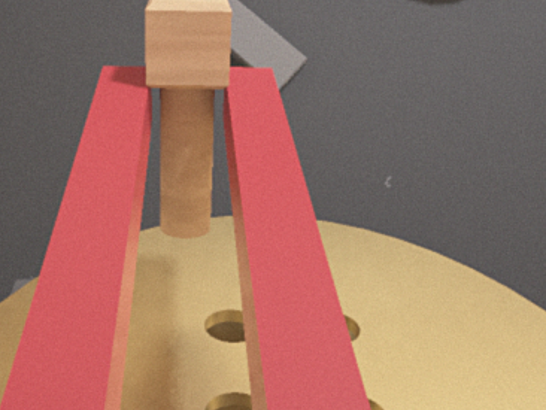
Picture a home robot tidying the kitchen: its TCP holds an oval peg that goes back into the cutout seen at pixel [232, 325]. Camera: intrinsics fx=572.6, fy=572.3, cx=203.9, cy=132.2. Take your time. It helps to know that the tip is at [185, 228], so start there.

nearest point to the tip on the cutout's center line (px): [236, 258]
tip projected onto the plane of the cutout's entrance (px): [184, 293]
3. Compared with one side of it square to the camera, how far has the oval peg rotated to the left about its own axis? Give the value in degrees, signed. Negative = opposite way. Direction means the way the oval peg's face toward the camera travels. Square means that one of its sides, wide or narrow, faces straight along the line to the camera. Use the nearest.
0
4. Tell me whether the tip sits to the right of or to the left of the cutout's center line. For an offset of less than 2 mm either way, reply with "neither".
left
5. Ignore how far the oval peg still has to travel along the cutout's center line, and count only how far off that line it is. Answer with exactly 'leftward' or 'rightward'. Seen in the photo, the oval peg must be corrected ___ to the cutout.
rightward
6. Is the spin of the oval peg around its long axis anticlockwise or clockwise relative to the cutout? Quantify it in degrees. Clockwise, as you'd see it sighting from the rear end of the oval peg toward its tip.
anticlockwise, 1°
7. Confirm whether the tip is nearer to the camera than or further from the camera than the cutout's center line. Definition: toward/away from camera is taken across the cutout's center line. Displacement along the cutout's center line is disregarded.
further
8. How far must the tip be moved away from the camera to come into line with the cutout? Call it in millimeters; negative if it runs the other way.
-9.5
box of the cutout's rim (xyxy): [204, 309, 260, 342]
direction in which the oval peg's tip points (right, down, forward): [-0.02, 0.93, 0.37]
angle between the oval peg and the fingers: 100°
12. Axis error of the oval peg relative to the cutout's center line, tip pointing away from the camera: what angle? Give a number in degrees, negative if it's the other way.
-6
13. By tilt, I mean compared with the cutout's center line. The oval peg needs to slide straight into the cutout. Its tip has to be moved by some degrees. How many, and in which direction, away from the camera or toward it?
6 degrees, away from the camera.
